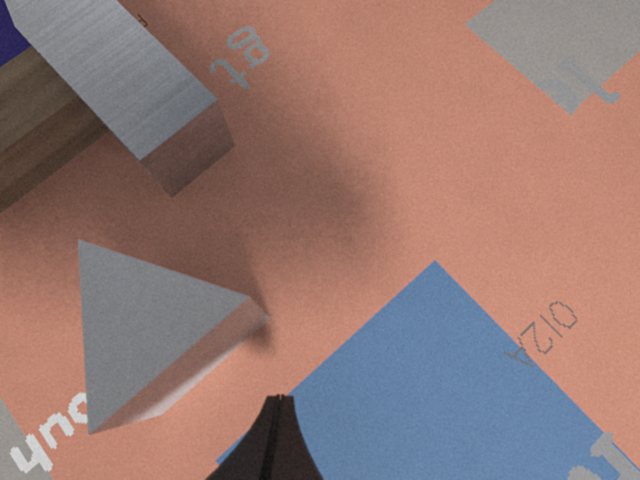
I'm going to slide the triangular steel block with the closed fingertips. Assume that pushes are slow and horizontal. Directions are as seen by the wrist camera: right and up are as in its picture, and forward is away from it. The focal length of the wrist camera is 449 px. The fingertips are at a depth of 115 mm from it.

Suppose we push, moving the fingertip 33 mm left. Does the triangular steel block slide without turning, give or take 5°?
No.

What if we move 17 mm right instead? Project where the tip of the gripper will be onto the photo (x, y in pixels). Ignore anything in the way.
[346, 402]

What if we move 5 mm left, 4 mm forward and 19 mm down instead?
[261, 467]

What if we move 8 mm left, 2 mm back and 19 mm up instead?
[247, 332]
